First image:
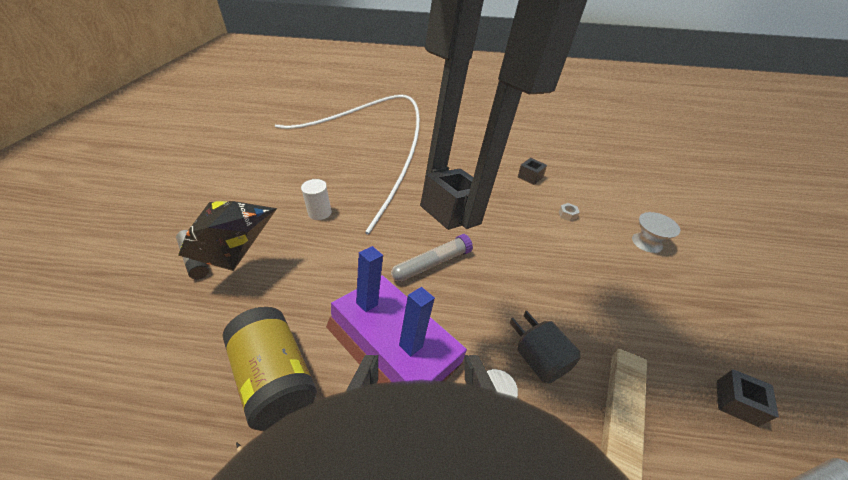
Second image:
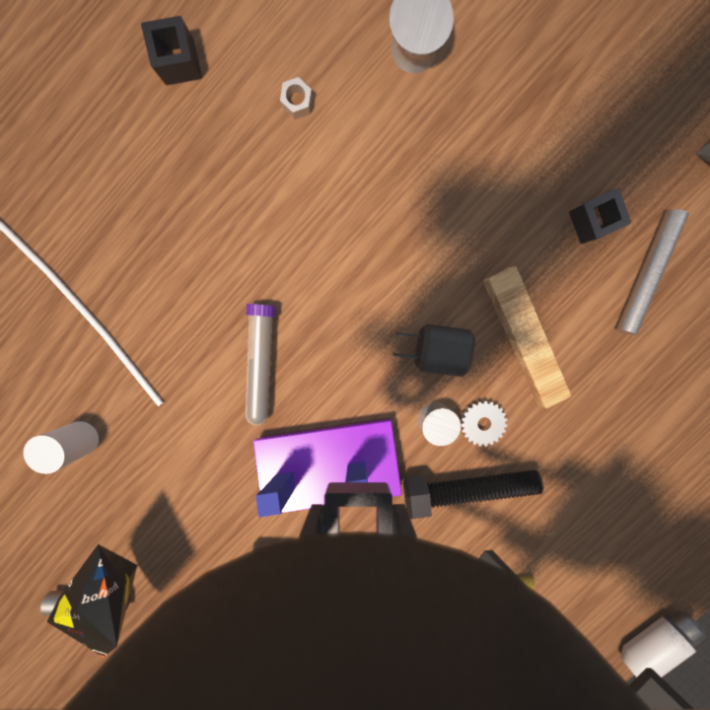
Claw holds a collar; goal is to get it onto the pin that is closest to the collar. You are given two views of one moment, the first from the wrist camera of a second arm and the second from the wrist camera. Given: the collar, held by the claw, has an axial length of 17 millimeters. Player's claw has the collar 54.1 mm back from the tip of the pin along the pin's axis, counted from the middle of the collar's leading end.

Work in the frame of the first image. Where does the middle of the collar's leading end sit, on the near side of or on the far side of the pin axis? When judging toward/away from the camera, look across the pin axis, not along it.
far side

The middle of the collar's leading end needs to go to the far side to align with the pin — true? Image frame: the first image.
no

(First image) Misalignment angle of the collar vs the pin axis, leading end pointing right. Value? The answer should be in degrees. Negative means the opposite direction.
-2

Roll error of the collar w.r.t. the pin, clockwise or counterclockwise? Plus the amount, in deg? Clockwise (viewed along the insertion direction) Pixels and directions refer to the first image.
clockwise, 8°

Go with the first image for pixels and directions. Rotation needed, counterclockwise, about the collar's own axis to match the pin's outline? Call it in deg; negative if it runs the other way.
8

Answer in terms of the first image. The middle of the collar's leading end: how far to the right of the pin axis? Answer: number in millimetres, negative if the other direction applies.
5.1

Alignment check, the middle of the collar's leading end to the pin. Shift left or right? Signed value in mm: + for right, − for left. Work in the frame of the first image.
-5.1

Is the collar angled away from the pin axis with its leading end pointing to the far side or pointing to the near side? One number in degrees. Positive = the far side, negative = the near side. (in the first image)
-1
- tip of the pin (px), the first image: (421, 296)
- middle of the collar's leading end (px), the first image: (450, 212)
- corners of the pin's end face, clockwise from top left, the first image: (407, 294), (421, 286), (435, 297), (421, 306)
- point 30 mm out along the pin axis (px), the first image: (430, 255)
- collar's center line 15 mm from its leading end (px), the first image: (458, 185)
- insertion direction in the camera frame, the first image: [-0.15, 0.78, 0.60]
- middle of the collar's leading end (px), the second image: (357, 513)
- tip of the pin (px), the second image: (357, 491)
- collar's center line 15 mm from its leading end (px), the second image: (358, 526)
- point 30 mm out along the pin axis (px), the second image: (357, 511)
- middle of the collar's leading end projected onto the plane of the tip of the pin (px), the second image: (358, 477)
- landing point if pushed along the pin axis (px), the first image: (431, 292)
